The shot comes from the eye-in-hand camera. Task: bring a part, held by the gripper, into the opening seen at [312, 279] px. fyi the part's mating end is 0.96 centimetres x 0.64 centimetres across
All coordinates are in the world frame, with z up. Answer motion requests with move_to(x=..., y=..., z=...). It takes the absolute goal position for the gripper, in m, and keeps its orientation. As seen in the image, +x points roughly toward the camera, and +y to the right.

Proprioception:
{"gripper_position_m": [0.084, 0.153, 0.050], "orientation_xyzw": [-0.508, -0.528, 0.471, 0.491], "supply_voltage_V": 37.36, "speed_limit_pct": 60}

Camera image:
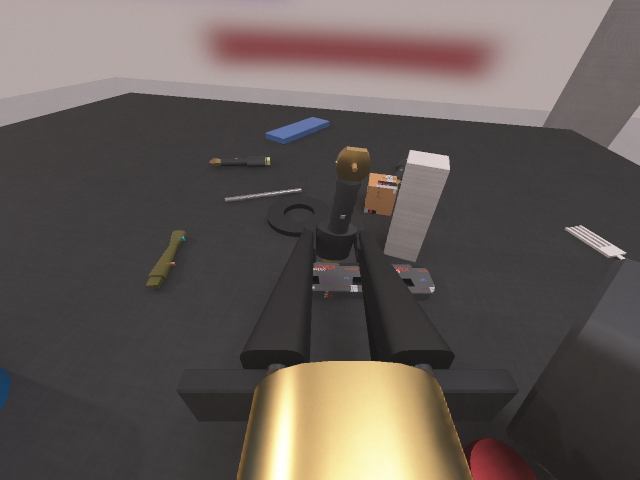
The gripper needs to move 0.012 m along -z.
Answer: move_to(x=0.084, y=0.153, z=0.038)
